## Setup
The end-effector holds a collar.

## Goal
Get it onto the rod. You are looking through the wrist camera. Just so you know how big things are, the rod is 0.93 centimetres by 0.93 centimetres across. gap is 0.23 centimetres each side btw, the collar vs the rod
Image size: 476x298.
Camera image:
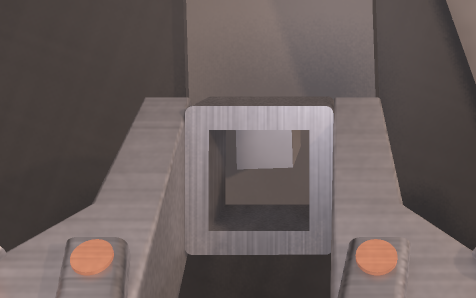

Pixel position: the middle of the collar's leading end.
(269, 160)

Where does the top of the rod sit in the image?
(264, 140)

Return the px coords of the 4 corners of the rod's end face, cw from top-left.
(235, 113), (291, 111), (292, 167), (236, 169)

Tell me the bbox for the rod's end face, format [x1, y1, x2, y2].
[235, 111, 292, 169]

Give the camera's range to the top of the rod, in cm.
13.3 cm

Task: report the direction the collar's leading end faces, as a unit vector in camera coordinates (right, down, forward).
[-0.01, 0.01, 1.00]

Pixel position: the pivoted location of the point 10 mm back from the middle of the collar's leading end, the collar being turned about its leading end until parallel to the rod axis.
(263, 171)

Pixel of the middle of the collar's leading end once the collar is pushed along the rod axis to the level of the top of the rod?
(272, 155)

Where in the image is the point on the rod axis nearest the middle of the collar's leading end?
(260, 145)

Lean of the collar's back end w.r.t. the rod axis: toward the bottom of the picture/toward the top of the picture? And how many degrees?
0°

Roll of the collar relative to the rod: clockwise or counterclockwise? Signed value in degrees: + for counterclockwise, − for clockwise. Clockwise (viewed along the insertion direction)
-2

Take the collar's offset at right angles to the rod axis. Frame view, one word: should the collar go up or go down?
up

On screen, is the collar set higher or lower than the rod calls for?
lower
